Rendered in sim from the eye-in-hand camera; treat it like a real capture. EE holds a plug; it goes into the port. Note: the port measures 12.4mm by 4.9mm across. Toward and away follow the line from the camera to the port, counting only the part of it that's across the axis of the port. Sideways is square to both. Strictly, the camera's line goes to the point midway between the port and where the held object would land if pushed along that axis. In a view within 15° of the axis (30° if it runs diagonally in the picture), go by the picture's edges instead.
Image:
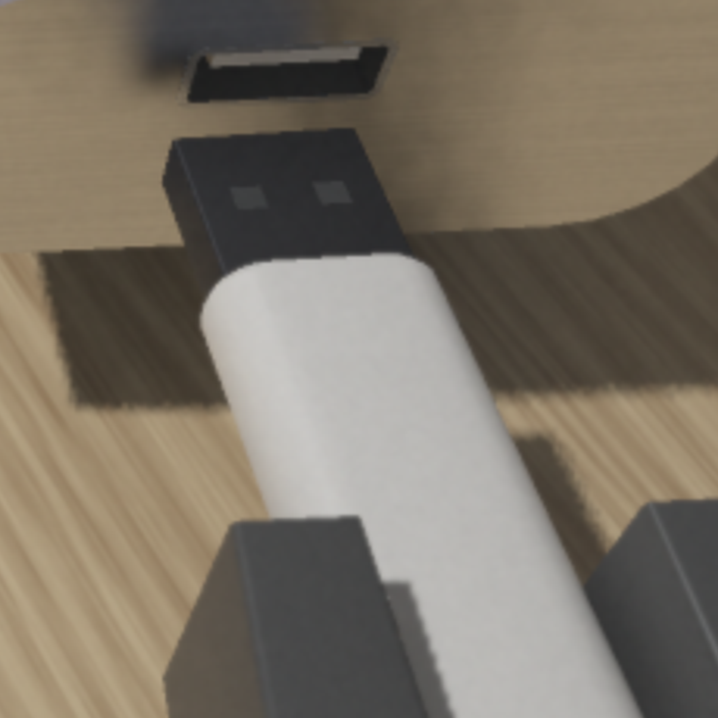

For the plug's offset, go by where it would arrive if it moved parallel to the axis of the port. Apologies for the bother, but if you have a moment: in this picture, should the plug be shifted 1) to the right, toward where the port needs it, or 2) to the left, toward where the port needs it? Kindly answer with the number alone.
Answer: 1
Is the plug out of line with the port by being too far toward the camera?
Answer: No
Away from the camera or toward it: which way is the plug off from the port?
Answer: away
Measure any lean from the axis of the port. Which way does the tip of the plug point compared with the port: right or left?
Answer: Left
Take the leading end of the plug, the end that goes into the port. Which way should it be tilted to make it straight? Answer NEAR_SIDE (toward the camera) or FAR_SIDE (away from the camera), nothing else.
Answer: NEAR_SIDE
